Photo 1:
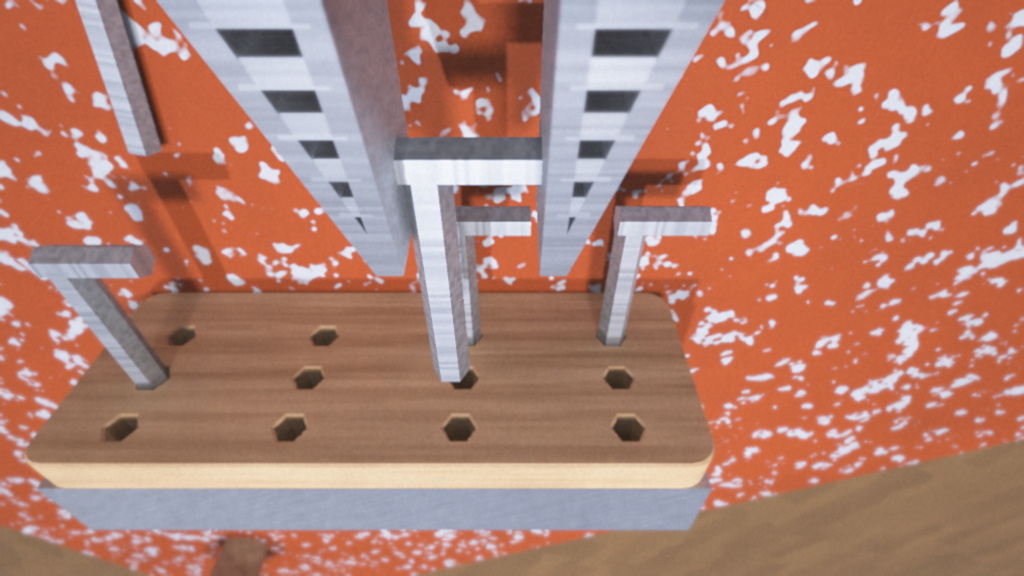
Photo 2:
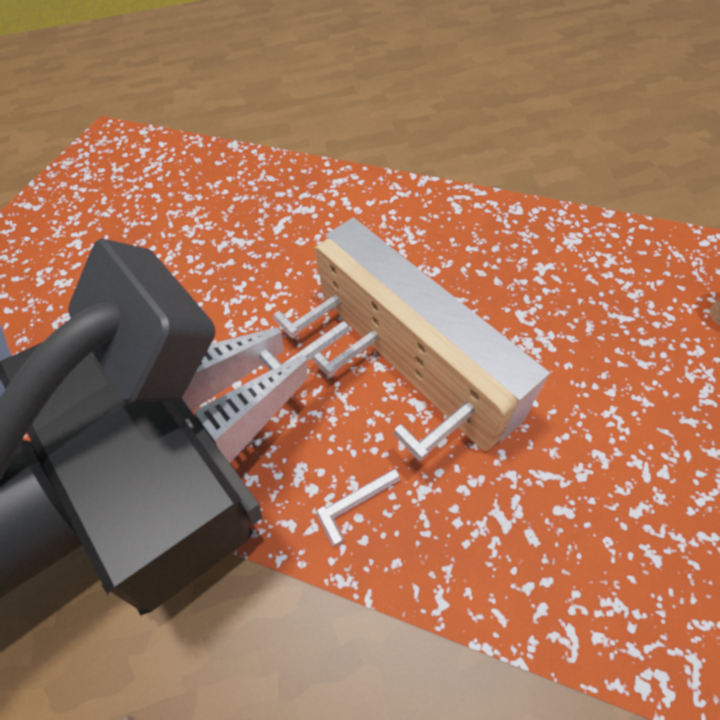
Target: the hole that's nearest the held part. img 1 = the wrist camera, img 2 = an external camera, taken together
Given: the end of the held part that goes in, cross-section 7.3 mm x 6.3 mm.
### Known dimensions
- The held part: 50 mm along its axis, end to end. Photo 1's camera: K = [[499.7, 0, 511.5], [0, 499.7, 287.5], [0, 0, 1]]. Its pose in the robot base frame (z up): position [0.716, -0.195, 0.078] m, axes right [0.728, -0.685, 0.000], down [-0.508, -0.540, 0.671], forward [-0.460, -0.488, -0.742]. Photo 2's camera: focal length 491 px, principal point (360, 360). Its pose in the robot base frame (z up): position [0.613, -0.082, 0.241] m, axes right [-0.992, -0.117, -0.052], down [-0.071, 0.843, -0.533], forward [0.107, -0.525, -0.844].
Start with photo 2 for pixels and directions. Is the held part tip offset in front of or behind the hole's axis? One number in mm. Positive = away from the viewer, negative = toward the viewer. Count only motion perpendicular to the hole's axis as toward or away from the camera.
0
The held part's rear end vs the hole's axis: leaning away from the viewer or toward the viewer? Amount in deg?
0°
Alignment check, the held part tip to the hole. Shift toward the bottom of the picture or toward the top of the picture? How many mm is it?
0 mm
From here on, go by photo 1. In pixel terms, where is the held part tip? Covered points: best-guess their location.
(452, 370)
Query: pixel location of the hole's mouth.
(459, 427)
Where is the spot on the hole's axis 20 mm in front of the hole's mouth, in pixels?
(452, 373)
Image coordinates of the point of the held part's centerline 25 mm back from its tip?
(440, 277)
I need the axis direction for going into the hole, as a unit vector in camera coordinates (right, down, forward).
[0.00, 0.74, 0.67]
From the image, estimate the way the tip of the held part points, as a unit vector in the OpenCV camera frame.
[0.00, 0.74, 0.67]
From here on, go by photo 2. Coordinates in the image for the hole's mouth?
(374, 307)
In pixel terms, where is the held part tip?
(346, 326)
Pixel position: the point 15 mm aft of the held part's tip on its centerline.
(326, 340)
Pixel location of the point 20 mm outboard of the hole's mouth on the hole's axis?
(348, 325)
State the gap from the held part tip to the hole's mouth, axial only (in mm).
21
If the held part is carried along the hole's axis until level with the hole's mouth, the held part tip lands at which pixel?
(374, 306)
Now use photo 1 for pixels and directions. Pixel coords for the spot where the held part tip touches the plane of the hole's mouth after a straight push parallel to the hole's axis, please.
(459, 427)
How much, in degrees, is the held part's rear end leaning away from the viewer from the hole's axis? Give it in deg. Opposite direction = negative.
0
